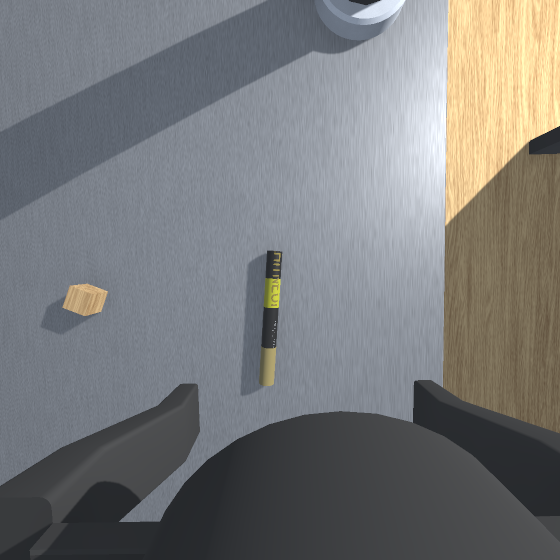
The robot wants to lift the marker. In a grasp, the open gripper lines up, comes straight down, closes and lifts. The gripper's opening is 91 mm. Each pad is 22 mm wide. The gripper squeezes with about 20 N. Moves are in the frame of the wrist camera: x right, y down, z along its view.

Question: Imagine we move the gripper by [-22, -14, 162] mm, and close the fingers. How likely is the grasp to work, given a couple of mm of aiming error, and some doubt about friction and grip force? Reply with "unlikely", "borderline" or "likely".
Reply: borderline

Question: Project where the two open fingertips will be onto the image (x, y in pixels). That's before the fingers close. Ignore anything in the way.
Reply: [226, 318] and [313, 317]

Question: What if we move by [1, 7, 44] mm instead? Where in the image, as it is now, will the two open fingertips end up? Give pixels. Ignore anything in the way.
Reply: [223, 384] and [376, 382]

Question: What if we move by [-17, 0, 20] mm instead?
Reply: [178, 389] and [359, 386]

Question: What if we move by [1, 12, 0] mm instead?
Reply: [201, 436] and [415, 433]

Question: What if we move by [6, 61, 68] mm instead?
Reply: [238, 449] and [371, 447]
